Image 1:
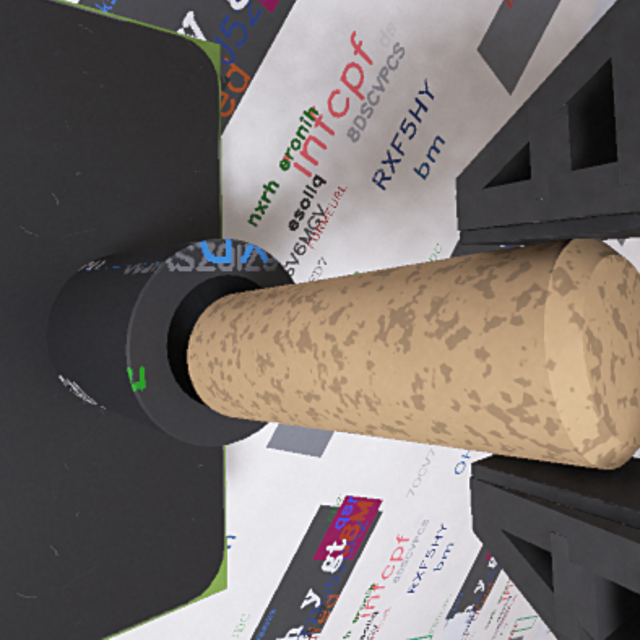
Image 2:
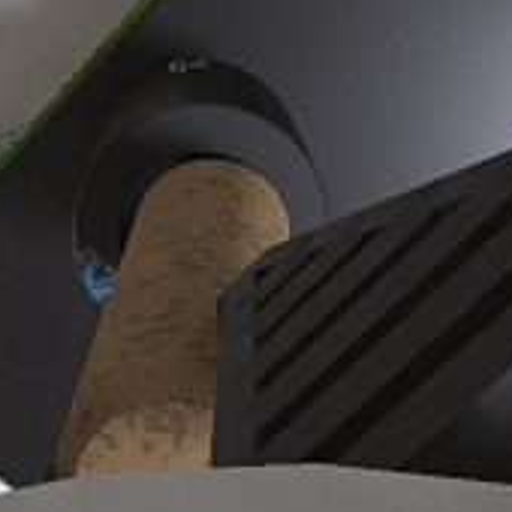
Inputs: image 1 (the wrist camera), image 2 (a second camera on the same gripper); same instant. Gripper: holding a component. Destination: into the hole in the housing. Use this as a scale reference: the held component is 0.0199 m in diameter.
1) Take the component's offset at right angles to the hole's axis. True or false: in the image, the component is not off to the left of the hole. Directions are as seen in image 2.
True

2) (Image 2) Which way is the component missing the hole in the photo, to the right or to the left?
It's missing it to the right.

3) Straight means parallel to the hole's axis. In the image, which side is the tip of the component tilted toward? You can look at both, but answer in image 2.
Right

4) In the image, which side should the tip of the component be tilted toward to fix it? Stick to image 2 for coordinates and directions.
Left

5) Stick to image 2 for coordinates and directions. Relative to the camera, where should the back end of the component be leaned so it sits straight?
Toward the camera

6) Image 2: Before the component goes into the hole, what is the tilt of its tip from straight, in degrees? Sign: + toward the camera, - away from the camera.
+3°

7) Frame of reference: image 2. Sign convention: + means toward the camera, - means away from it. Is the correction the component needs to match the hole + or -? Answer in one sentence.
The correction is -.

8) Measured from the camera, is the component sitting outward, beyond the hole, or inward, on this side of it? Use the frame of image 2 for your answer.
Inward
